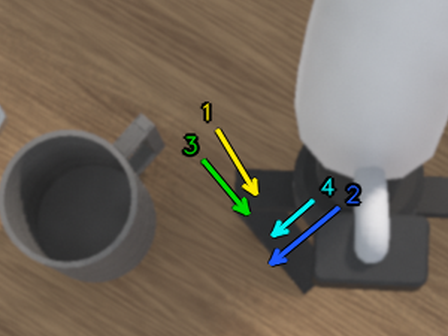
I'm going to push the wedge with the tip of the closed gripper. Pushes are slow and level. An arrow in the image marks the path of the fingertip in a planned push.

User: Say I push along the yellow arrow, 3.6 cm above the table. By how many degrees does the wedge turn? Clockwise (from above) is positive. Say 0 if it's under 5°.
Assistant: 0
